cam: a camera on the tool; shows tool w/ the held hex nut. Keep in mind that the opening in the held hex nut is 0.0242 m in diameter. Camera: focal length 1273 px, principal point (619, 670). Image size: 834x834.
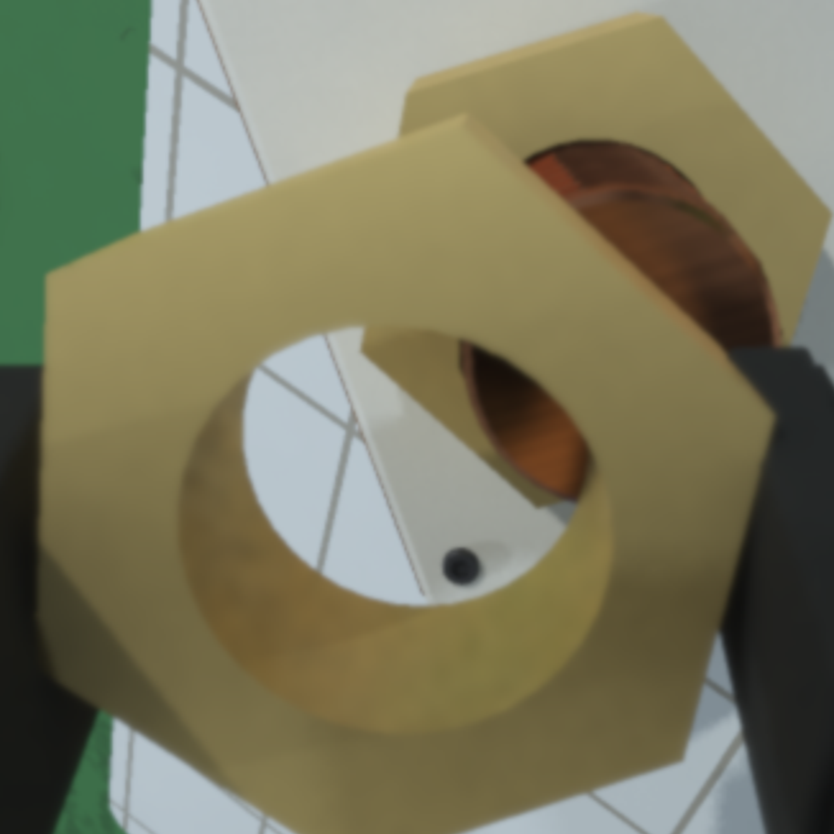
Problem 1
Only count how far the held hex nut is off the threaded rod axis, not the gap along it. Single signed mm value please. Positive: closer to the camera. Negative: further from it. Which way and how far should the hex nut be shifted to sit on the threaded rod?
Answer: 4.3
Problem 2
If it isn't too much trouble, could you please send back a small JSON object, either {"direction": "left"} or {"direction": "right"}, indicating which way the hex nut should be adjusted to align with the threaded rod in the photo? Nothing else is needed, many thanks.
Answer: {"direction": "right"}
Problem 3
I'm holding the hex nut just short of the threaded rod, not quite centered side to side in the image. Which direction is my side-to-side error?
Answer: Leftward.
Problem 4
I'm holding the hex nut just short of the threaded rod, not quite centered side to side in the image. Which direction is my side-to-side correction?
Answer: Rightward.
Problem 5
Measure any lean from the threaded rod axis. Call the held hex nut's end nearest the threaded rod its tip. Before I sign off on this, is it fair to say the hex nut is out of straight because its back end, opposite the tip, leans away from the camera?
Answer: No
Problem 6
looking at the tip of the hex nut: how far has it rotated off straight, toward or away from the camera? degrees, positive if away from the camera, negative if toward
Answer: +3°
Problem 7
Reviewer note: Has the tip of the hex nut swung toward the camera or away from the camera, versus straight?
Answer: The tip has swung 3° away from the camera.
